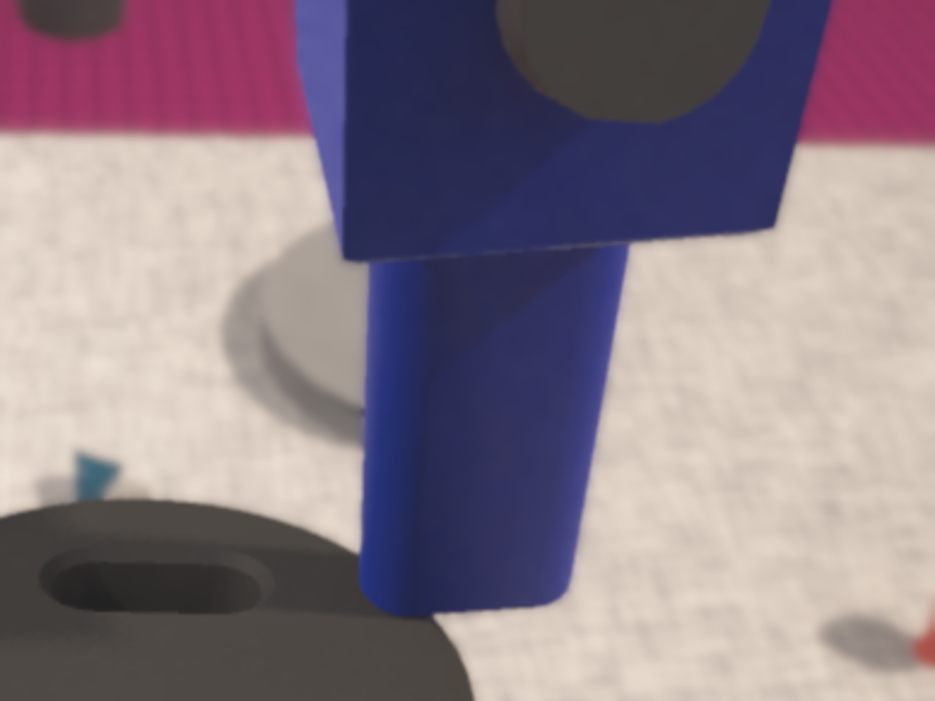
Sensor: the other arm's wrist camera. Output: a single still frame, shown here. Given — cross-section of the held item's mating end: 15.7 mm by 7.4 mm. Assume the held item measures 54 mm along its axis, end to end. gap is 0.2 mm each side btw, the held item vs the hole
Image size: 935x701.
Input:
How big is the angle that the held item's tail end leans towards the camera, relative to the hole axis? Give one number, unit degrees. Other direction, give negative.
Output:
+18.4
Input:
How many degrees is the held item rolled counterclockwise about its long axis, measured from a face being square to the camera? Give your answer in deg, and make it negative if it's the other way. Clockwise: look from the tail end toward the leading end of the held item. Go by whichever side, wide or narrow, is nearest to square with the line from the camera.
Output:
+15.7
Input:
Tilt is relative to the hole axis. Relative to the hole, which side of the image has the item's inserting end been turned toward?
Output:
Right
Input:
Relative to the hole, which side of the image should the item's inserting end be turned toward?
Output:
Left
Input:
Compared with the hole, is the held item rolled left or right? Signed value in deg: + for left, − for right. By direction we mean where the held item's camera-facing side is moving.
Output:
-1.5
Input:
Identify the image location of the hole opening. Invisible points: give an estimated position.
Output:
(156, 578)
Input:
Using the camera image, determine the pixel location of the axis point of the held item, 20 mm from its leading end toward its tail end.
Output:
(485, 372)
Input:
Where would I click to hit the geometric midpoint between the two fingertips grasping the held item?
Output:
(519, 68)
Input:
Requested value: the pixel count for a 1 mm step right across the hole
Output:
13.2
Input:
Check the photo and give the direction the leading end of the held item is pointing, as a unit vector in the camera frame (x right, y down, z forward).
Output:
[0.07, 0.78, 0.62]
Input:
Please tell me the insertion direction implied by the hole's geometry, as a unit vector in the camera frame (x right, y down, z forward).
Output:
[-0.03, 0.93, 0.36]
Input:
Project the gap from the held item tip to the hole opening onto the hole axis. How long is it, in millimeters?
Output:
2 mm
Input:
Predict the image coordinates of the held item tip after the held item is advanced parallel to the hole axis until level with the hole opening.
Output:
(461, 596)
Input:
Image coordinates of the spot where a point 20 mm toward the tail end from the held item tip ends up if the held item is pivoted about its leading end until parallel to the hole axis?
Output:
(495, 324)
